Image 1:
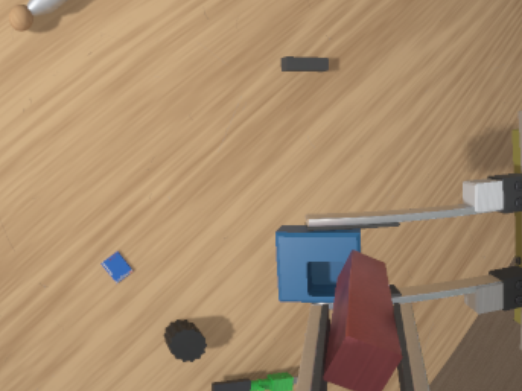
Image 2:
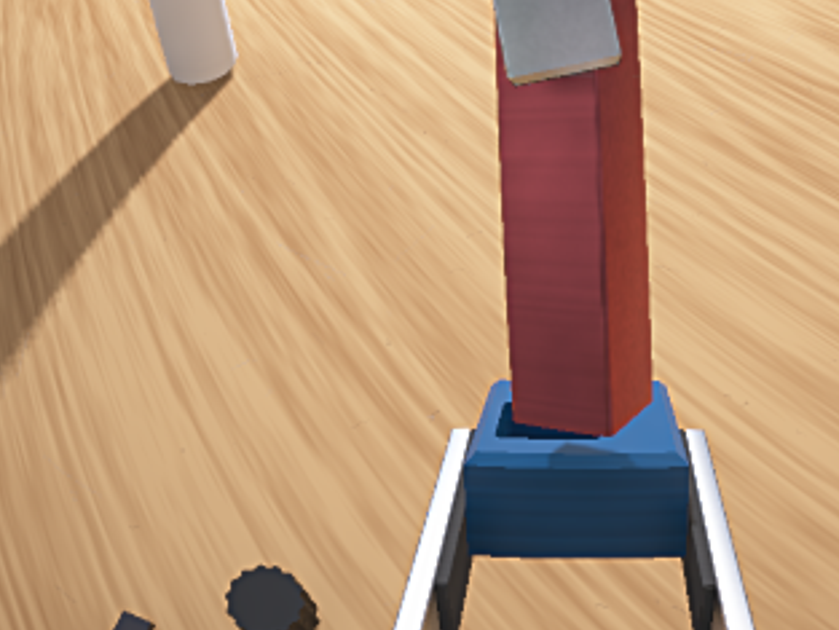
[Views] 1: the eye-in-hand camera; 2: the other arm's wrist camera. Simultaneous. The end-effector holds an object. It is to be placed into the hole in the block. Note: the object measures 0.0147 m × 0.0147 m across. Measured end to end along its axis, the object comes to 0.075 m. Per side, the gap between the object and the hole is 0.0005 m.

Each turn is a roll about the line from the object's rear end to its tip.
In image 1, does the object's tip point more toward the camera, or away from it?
away
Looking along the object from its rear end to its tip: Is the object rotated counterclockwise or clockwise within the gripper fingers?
clockwise
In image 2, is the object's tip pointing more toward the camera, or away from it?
away
